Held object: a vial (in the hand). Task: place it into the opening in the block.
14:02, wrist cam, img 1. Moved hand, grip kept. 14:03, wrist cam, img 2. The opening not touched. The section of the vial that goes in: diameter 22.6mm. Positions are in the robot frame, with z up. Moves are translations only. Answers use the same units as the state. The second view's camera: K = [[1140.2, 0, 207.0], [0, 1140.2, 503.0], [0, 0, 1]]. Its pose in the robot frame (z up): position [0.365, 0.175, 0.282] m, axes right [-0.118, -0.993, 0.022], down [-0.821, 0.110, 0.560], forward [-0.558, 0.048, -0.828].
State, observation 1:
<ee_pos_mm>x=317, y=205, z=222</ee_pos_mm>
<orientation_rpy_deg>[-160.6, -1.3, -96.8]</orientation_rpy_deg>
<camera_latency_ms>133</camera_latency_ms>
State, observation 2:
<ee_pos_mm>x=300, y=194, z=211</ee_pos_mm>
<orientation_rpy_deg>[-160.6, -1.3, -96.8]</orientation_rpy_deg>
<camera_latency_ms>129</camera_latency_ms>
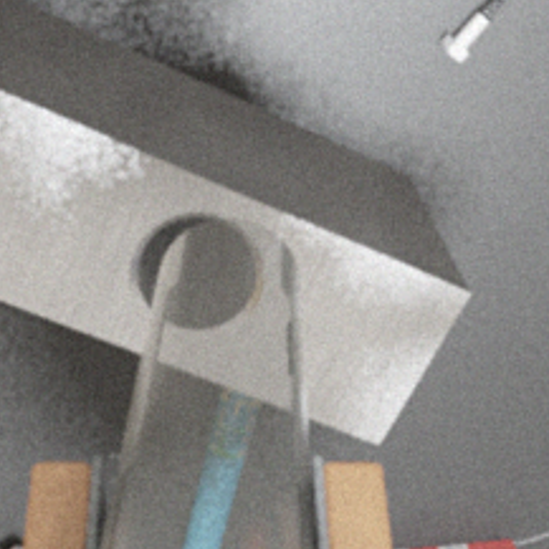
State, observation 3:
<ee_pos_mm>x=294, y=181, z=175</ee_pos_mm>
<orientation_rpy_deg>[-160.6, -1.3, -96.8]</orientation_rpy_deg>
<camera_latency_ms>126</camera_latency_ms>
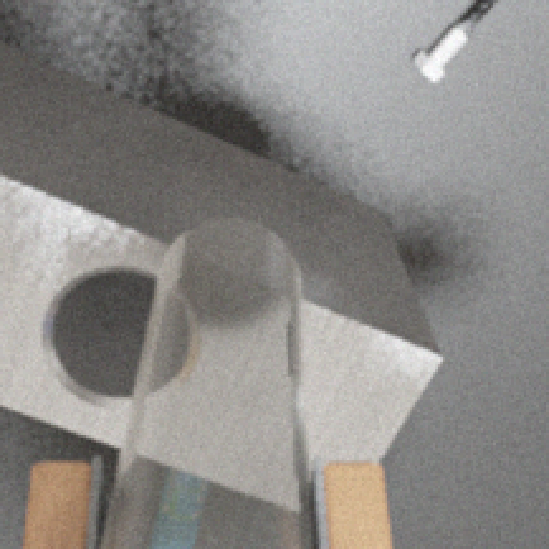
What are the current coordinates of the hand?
x=294, y=181, z=175
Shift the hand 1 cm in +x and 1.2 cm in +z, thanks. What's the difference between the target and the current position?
x=10, y=0, z=12
